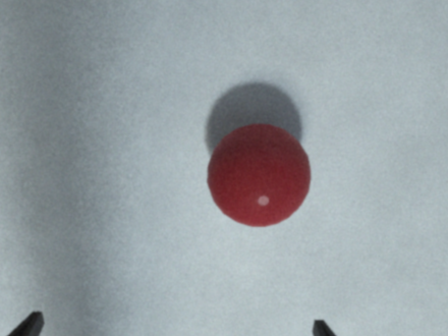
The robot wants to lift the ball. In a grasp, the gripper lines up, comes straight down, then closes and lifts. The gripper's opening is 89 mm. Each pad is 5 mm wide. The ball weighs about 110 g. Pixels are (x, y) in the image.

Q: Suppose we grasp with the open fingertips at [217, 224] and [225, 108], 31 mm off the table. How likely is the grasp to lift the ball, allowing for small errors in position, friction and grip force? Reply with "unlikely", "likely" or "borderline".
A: borderline
